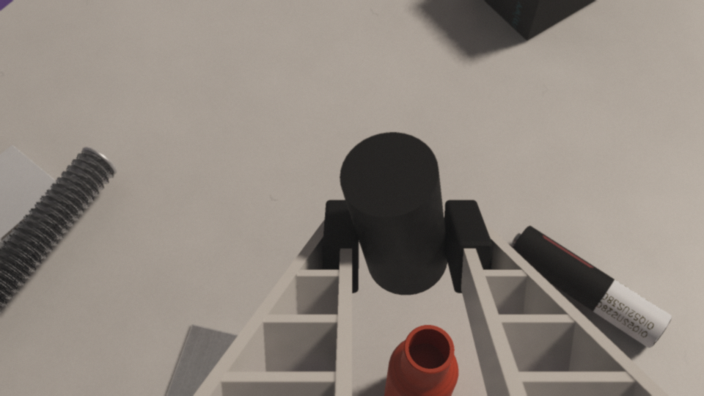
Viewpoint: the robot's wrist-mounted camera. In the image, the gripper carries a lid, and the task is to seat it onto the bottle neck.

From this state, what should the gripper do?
Swing the lid's tail end 9° right, pivoting on its bottom. Shift the lid 7.8 mm right and 2.9 mm closer to the camera. Then guide it straight on.
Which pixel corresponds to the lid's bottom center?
(407, 258)
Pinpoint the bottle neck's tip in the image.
(429, 348)
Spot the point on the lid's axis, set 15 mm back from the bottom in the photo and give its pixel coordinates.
(398, 218)
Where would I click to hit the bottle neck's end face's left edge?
(404, 342)
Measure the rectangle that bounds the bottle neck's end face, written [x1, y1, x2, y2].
[404, 324, 454, 373]
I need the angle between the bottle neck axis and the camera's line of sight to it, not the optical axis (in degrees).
19
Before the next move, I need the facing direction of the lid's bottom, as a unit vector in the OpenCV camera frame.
[0.15, 0.49, 0.86]
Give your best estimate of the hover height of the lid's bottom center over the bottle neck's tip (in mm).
35.8
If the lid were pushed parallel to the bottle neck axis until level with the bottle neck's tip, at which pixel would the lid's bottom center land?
(396, 327)
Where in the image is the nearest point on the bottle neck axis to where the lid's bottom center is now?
(447, 282)
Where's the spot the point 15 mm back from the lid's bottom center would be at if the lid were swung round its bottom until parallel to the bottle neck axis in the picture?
(413, 218)
